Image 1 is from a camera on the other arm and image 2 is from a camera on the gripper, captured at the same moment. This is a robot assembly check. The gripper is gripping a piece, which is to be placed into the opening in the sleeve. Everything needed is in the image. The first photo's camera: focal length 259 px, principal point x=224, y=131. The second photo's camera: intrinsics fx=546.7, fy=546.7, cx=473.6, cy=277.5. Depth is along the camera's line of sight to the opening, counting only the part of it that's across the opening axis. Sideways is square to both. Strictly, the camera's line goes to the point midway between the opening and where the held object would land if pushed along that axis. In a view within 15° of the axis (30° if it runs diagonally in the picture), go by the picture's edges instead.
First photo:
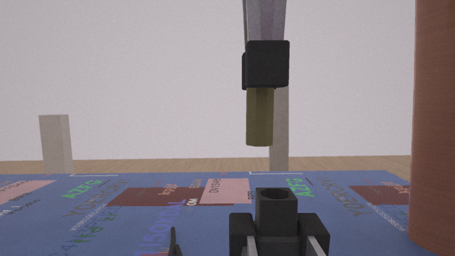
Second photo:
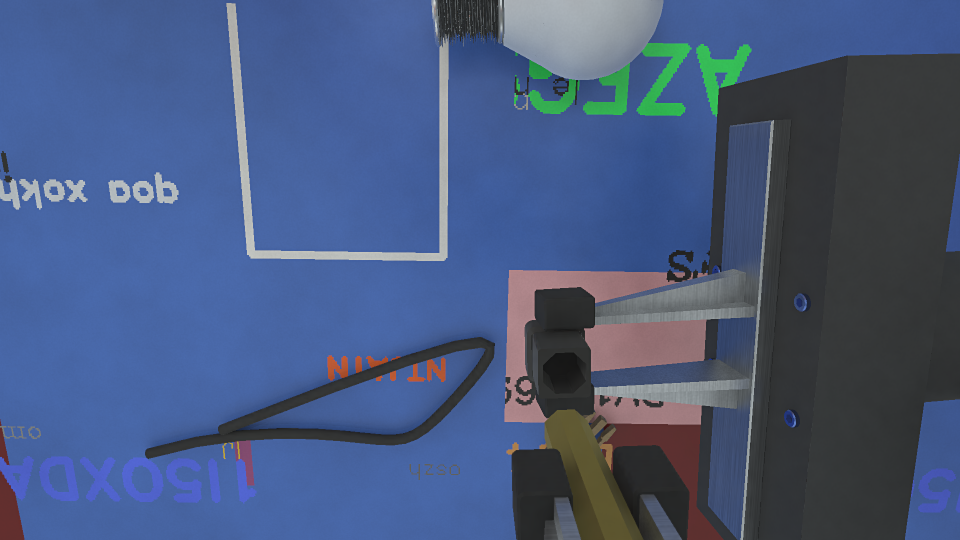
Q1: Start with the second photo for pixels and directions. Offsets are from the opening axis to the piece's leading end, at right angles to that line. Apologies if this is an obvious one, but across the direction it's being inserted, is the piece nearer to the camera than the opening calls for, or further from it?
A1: further
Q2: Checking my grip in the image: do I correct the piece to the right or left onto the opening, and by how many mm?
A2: Right, 4.9 mm
